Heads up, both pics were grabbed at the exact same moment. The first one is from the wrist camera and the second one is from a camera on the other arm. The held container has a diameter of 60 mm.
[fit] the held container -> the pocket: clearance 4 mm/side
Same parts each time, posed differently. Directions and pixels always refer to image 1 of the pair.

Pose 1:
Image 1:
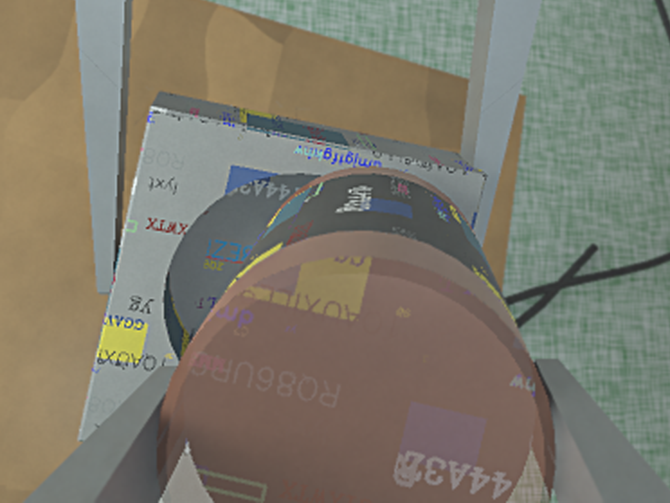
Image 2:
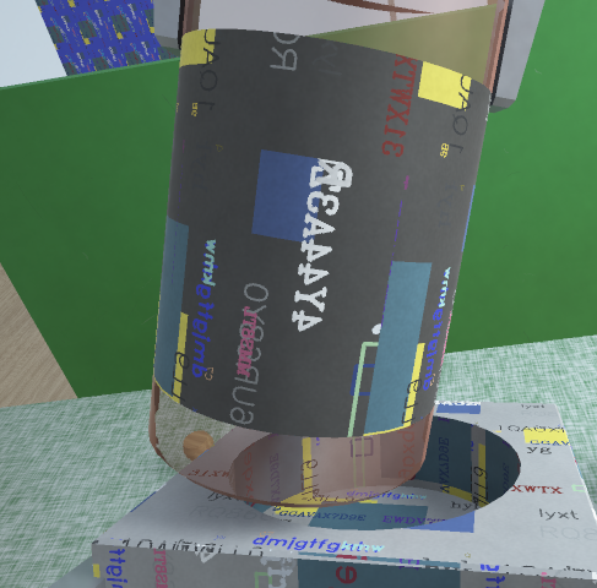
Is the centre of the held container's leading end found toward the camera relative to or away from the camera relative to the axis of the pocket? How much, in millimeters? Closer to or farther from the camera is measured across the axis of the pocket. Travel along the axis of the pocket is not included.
toward, 1.7 mm
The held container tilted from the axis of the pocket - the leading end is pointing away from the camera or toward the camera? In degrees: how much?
away, 8 deg
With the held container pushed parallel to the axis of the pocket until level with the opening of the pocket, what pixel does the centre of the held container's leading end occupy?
(364, 268)

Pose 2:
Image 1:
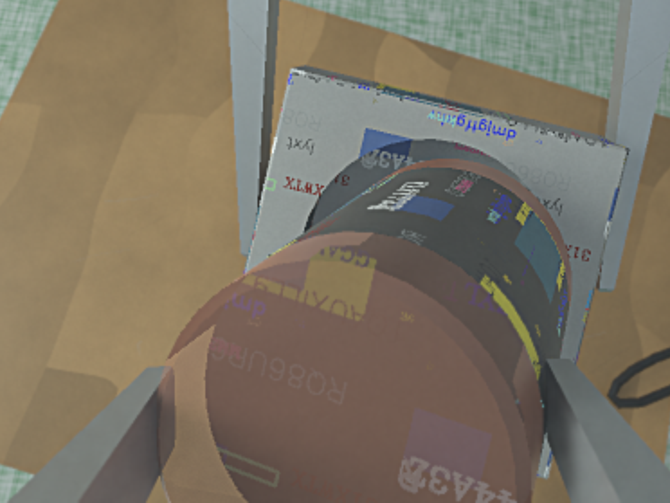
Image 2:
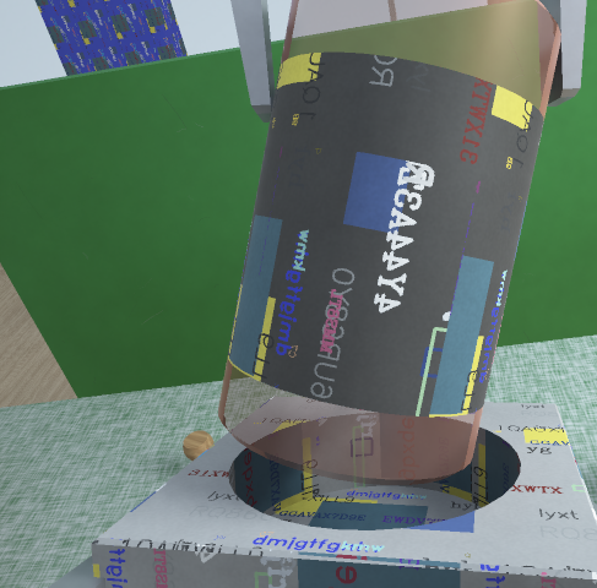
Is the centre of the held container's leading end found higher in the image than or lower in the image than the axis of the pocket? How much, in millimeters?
higher, 0.2 mm
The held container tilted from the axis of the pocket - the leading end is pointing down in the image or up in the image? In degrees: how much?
up, 2 deg
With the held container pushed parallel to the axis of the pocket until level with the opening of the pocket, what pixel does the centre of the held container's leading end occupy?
(452, 266)

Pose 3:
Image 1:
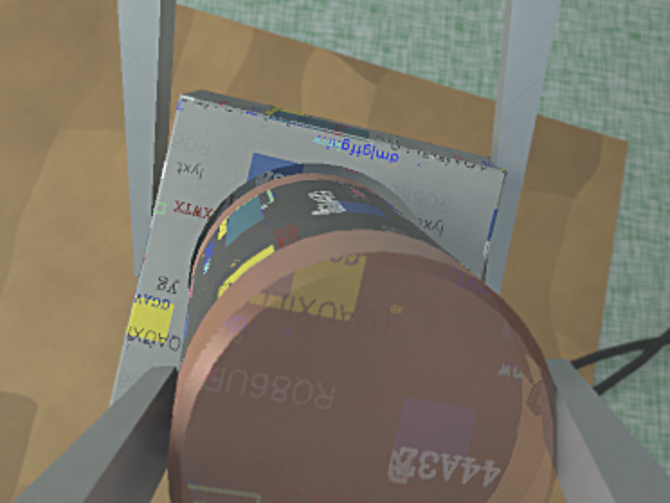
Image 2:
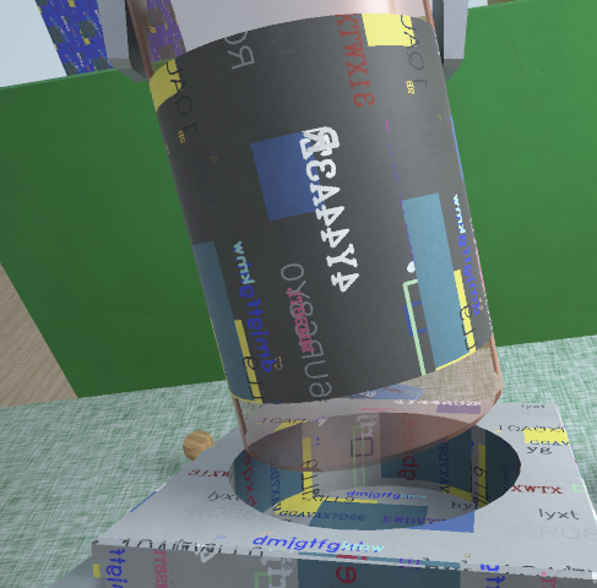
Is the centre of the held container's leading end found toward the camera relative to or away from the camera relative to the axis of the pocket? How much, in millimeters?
toward, 3.1 mm
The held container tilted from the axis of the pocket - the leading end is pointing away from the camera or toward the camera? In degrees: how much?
away, 5 deg
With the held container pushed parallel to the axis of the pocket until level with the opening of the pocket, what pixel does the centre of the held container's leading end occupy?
(312, 275)
